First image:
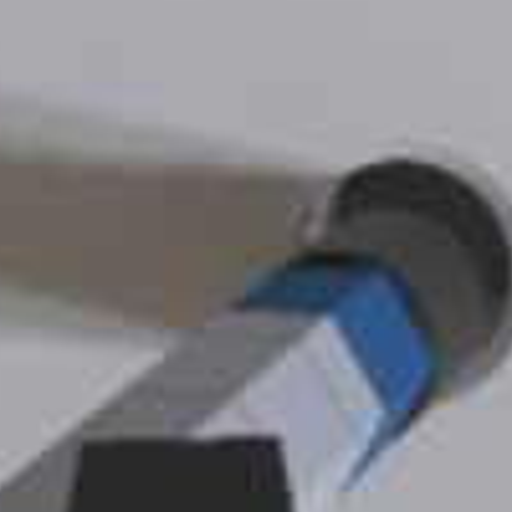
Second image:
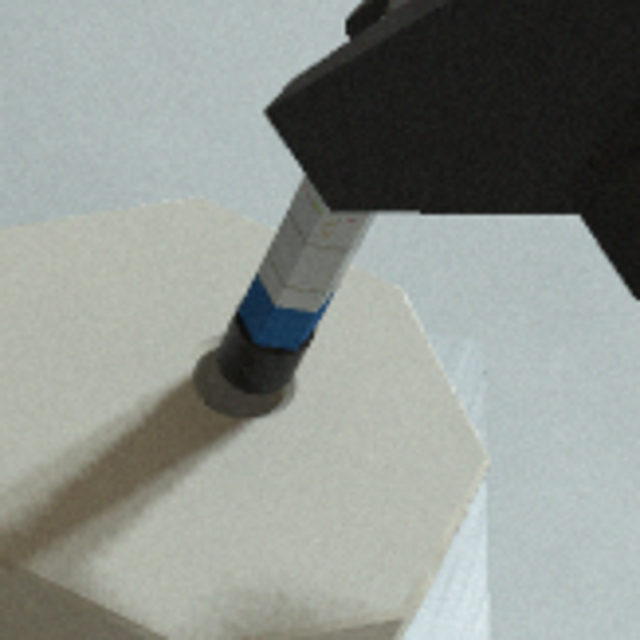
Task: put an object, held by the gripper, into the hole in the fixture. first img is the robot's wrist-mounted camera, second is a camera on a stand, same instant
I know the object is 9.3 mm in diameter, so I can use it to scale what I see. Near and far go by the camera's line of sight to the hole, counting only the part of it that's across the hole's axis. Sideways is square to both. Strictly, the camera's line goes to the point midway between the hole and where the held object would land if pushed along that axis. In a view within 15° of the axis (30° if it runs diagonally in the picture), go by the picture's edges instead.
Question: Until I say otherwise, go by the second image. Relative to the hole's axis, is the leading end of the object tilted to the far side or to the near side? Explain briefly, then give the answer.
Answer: Leading end at [253, 364]
30 mm back along its center line: [318, 238]
If it were straight, that would be at [319, 197]
The difference has a component of 35.1 px to the near side
At about 6.58 px/mm, that's 35.1 / 6.58 = 5.3 mm
Its rear end leans asin(5.3 / 30) = 10° that way, so its leading end points to the far side
Final answer: far side
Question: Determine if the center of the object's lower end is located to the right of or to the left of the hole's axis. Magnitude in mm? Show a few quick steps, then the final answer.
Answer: Leading end at [253, 364], hole at [241, 376]
Gap along the axis ≈ 3.1 mm
Pushed straight in, it lands at [247, 380]
Its miss has a component of 7.5 px right
Scale that way ≈ 8.64 px/mm
Offset = 7.5 / 8.64 = 0.9 mm
Final answer: right, 0.9 mm
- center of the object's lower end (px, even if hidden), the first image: [393, 301]
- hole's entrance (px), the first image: [398, 274]
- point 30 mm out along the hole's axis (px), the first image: [340, 362]
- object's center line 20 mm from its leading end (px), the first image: [282, 404]
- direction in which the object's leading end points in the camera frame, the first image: [0.20, -0.03, 0.98]
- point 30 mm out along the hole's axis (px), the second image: [306, 211]
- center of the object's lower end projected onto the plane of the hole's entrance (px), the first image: [399, 293]
